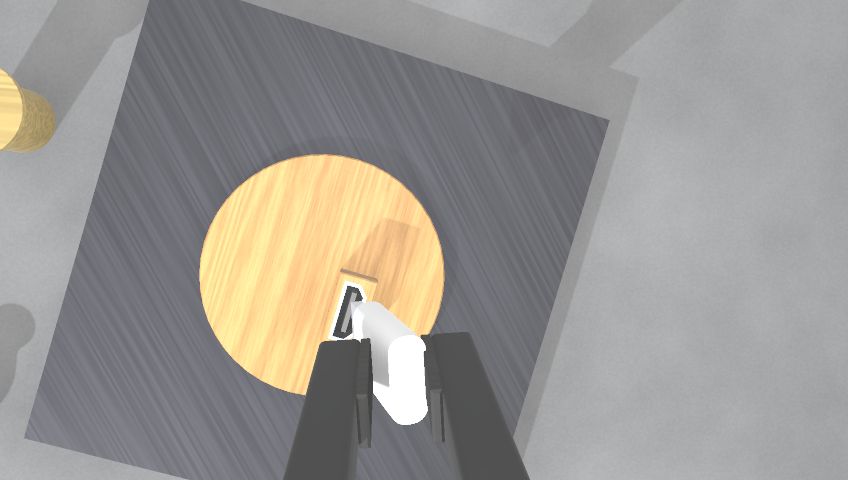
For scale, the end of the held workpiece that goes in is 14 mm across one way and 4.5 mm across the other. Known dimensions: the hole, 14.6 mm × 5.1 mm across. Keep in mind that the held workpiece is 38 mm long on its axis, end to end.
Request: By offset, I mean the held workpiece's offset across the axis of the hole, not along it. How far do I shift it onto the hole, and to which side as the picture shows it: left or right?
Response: 3.2 mm to the left
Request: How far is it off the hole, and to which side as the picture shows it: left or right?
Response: 3.2 mm to the right
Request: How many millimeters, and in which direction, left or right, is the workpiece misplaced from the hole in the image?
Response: 3.2 mm, right
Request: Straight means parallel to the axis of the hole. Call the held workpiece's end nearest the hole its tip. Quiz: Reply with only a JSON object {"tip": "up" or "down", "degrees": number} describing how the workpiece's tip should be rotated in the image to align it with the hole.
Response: {"tip": "down", "degrees": 5}
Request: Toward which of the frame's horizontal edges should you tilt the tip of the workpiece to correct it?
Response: Toward the bottom edge
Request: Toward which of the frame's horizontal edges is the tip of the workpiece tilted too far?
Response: Toward the top edge
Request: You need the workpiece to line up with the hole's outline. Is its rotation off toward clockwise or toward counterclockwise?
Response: It's off toward counterclockwise.
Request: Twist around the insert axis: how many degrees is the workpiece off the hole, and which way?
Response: 20°, counterclockwise
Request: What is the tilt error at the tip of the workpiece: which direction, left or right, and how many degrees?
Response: Left, 13°
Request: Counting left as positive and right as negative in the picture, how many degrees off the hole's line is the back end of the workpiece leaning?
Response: -13°
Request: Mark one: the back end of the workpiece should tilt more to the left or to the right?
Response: left
